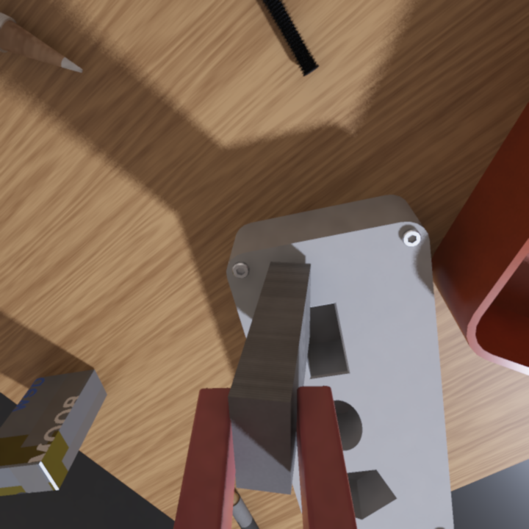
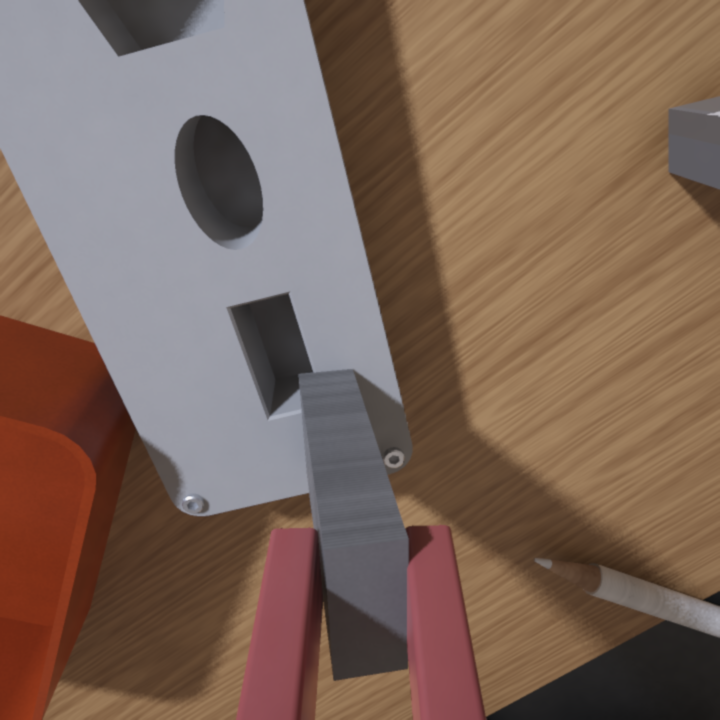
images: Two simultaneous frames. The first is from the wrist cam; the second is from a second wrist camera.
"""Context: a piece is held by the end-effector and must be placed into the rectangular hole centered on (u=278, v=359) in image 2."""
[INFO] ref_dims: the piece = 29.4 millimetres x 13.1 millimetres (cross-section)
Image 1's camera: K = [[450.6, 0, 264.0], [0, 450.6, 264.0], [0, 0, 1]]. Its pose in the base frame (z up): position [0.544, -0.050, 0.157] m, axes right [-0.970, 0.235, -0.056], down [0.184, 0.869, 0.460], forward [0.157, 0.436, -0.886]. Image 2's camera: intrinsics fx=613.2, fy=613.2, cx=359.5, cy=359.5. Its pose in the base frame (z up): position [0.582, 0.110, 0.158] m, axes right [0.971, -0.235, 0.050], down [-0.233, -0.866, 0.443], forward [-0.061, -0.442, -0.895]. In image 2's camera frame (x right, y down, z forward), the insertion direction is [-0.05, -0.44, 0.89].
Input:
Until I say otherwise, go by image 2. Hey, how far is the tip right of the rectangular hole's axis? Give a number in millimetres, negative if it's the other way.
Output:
13.2
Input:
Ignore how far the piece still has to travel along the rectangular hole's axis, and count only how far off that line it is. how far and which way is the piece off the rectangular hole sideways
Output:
13.2 mm right
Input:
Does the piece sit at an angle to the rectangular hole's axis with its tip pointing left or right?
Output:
Left
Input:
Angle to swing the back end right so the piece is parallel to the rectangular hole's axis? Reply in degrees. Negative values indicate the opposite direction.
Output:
-6
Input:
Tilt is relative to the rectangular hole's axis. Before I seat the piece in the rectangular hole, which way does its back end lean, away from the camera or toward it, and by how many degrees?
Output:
Toward the camera, by 2 degrees.
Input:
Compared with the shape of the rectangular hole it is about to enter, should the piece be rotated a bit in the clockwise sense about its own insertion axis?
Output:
No
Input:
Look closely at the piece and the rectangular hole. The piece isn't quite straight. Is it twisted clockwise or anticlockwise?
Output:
clockwise
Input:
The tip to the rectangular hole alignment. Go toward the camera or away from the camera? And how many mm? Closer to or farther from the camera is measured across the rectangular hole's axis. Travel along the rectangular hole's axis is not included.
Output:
Toward, 16.6 mm
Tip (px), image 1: (290, 301)
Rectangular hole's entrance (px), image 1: (321, 342)
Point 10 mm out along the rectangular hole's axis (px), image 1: (323, 360)
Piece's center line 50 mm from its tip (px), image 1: (268, 413)
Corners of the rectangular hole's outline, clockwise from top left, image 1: (294, 311), (334, 304), (348, 372), (310, 377)
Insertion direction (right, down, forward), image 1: [0.06, -0.46, 0.89]
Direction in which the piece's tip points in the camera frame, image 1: [0.16, -0.47, 0.87]
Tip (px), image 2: (328, 423)
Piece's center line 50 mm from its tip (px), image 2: (359, 567)
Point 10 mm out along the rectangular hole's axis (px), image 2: (275, 379)
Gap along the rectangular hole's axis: 1.1 mm
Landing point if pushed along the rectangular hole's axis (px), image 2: (328, 421)
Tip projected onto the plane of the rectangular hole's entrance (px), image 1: (290, 299)
